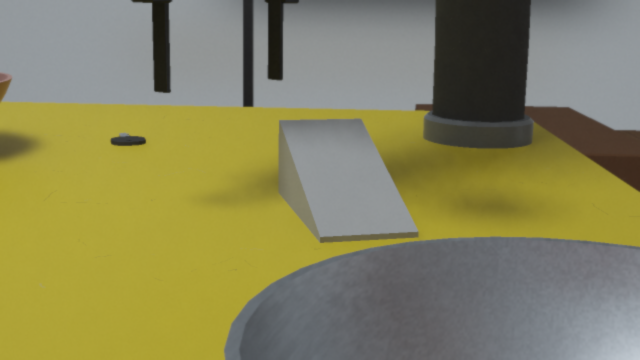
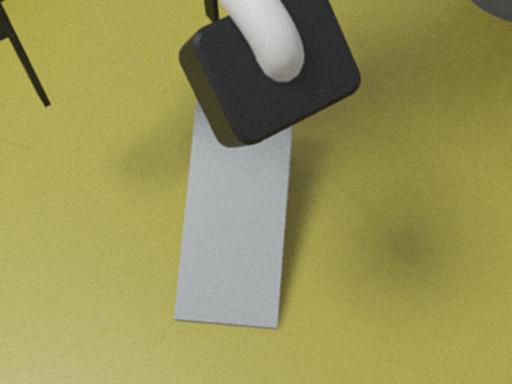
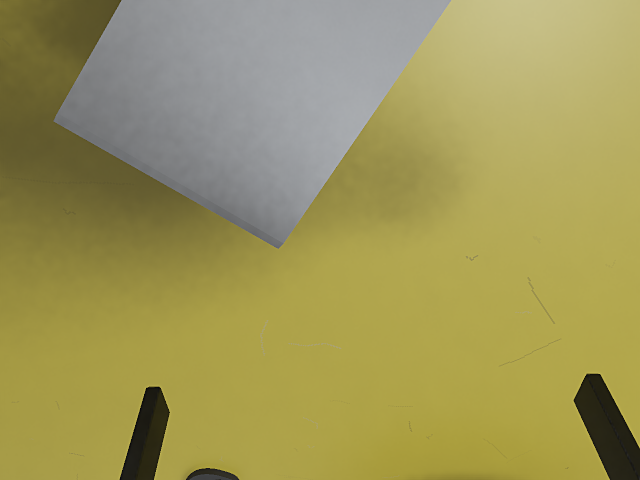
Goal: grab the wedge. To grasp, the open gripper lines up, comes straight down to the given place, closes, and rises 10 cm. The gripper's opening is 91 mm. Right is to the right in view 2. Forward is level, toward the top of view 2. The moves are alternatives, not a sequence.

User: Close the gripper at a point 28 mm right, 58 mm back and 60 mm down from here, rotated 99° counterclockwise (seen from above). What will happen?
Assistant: A finger hits the wedge on the way in.

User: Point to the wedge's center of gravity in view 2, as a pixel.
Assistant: (239, 191)

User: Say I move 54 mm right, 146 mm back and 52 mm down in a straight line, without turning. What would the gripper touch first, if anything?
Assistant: Nothing
